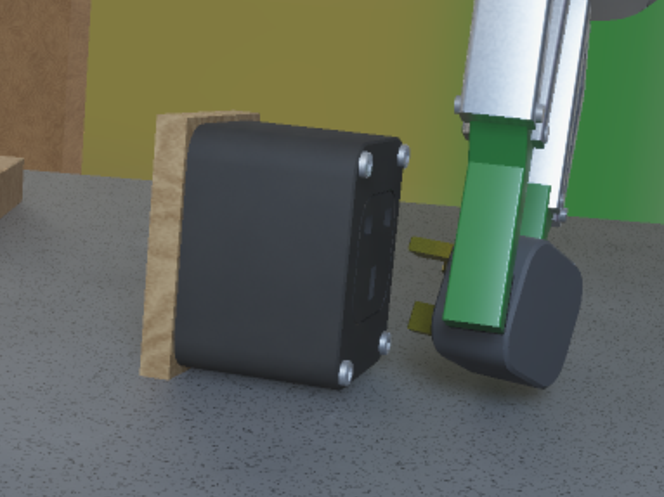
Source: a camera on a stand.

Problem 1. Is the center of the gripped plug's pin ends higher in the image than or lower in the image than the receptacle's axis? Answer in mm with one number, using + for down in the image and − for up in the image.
7.6

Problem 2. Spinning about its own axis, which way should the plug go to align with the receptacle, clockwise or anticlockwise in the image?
It should go anticlockwise.

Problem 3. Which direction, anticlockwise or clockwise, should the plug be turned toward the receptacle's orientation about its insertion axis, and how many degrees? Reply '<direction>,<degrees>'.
anticlockwise,20.9

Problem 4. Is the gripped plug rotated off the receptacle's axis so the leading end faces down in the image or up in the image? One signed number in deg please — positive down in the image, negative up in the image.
-3.5

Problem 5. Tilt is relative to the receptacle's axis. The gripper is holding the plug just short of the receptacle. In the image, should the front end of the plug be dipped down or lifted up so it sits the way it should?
down

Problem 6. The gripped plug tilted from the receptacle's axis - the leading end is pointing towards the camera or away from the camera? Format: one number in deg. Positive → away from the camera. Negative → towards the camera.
17.3

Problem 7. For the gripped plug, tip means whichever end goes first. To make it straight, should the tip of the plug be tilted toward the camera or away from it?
The tip should be tilted 17.3° toward the camera.
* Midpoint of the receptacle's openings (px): x=374, y=256
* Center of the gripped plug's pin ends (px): x=420, y=290
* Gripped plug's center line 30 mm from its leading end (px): x=518, y=310
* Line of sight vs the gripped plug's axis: 61.7 deg
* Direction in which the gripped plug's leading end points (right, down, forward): [-0.85, -0.19, 0.49]
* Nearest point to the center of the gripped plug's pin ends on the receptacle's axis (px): x=421, y=262
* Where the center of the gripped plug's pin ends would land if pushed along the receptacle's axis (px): x=374, y=283
